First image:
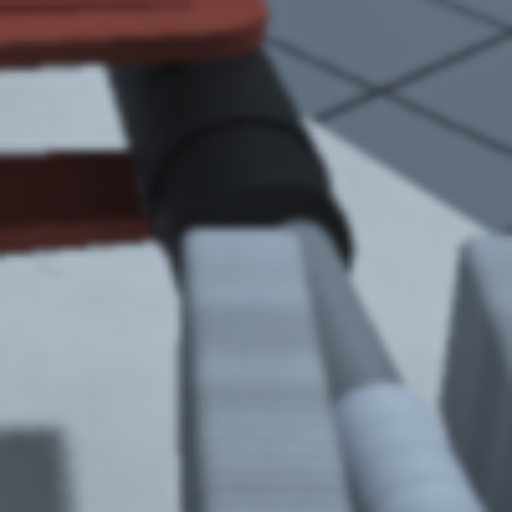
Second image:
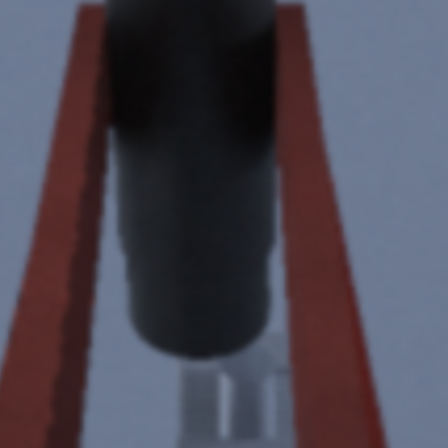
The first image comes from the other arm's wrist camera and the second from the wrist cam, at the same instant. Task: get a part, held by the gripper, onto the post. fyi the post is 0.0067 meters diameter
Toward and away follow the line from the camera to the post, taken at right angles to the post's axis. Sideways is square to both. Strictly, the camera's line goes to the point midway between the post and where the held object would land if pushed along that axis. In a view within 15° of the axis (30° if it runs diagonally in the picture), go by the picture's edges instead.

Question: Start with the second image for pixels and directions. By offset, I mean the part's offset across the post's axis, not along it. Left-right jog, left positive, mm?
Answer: -5.6 mm

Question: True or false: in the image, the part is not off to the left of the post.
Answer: False

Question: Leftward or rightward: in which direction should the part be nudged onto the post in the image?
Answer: Rightward
